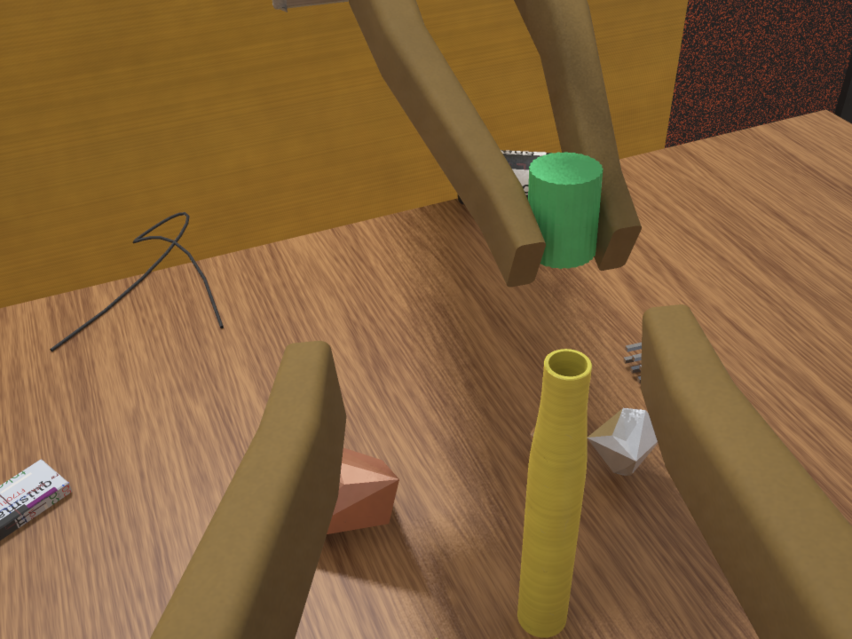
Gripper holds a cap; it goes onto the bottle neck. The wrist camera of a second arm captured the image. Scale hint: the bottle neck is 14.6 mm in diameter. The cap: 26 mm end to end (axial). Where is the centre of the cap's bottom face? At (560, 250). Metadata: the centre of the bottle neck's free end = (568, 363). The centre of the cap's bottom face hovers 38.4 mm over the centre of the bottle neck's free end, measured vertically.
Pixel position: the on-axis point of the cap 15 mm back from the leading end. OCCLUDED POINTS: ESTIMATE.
(563, 203)

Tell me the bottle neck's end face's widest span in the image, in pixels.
48 px

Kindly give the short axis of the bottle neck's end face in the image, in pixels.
31 px

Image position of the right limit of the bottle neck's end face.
(591, 366)

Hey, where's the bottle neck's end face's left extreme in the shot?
(544, 361)

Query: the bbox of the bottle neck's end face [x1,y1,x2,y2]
[544, 348, 591, 379]

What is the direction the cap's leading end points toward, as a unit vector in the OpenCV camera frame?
[0.04, 0.81, 0.58]

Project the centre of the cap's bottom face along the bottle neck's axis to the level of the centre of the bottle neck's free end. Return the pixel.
(551, 352)

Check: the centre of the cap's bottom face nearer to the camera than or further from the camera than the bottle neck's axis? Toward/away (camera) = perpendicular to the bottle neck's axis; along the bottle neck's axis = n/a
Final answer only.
Further

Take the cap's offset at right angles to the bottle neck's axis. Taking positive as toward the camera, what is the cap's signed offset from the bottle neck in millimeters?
-4.3 mm

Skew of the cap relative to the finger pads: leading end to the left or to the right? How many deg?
0°

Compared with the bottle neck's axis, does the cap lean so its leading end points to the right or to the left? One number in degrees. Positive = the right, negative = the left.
1

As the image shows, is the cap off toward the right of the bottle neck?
No

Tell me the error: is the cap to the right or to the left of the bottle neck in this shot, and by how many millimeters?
To the left, 5.2 millimeters
